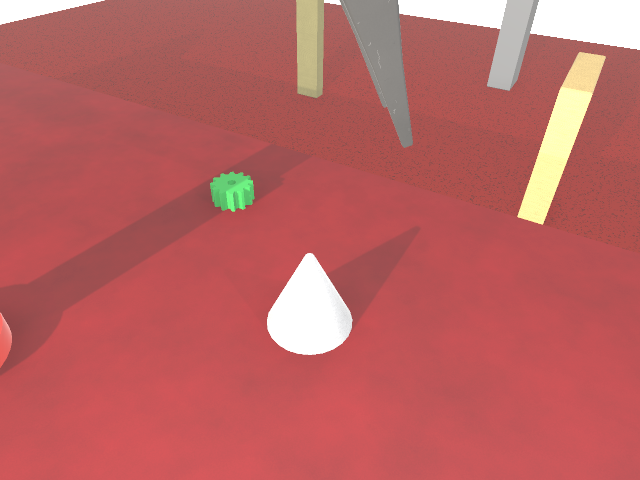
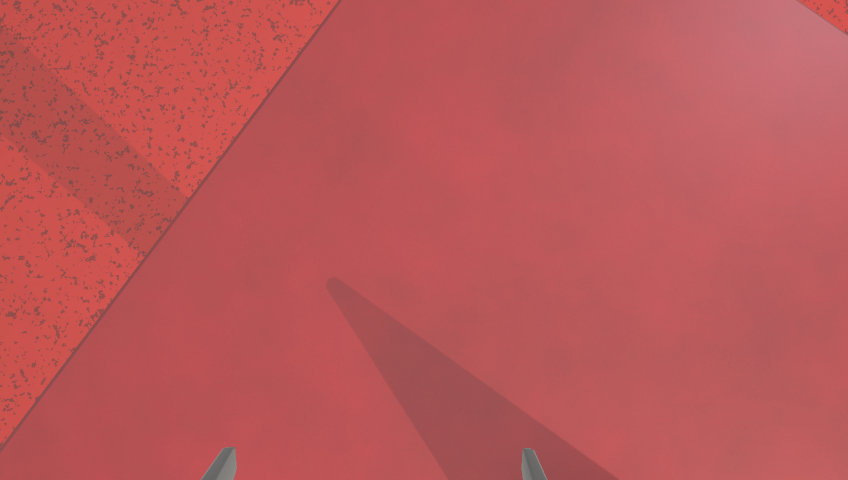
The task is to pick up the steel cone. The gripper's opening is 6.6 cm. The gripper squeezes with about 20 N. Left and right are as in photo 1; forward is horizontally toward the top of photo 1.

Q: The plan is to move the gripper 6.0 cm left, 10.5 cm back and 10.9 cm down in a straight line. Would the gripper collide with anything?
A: Yes.
